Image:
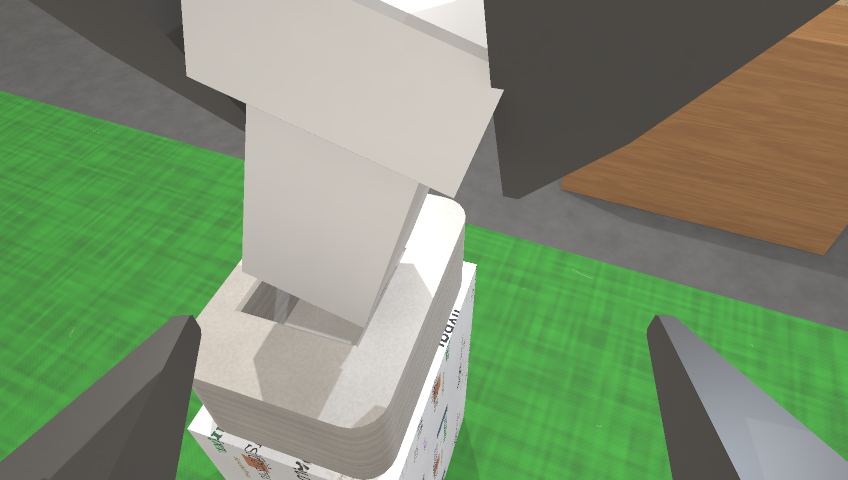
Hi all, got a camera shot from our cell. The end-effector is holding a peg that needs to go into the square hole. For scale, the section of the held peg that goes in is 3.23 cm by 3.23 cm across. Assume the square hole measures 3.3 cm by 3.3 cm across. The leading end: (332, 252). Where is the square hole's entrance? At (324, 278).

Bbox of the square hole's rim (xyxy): [239, 224, 402, 343]
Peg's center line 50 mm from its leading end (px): (368, 97)
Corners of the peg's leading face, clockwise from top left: (304, 188), (409, 237), (364, 328), (241, 271)
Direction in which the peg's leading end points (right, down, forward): [-0.27, 0.61, 0.75]
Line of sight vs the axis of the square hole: 41°
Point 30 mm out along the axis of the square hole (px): (305, 195)
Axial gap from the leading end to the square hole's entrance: 10.3 mm
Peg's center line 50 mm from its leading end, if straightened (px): (296, 78)
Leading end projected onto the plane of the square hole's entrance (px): (337, 278)
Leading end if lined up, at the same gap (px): (318, 252)
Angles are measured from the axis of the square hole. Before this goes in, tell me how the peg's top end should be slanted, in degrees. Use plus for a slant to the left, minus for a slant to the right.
+14°
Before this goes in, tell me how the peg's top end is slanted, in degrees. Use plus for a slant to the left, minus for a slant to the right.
-14°
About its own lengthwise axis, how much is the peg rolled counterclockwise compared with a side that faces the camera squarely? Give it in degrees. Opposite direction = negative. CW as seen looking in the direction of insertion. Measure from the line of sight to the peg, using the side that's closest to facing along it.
-15
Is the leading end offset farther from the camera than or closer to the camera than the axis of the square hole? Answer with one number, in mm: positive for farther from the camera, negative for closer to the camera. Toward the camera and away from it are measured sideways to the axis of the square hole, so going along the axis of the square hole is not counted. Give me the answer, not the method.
-1.1
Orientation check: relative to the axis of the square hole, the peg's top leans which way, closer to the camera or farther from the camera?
Closer
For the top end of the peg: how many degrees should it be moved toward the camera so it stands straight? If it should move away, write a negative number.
-9°
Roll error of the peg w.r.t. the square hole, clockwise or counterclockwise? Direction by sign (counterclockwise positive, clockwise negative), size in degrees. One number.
0
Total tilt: 17°
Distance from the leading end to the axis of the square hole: 3.5 mm
